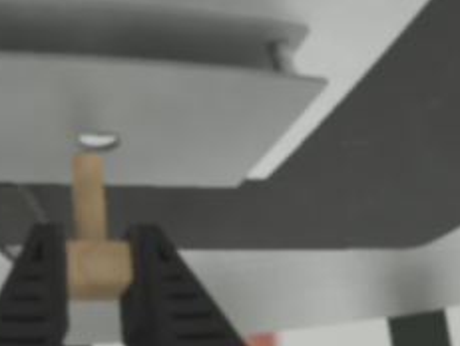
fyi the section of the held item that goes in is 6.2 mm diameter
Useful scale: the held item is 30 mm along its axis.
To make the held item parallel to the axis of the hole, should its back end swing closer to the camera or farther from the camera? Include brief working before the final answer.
If it were straight, the held item would be seen about 62° from end-on
It's seen about 58° from end-on
Its back end leans 62 - 58 = 4° closer to the camera, so its tip points farther from the camera
So: Farther
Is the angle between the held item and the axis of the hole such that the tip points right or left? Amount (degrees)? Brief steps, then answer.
Tip at [85, 156]
20 mm back along its center line: [91, 244]
If it were straight, that would be at [91, 246]
The difference has a component of 0.4 px right
At about 5.14 px/mm, that's 0.4 / 5.14 = 0.1 mm
Its back end leans asin(0.1 / 20) = 0° that way
So: 0°
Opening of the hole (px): [99, 142]
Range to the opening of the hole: 11.8 cm
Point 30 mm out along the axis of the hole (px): [110, 281]
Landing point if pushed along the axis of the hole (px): [84, 145]
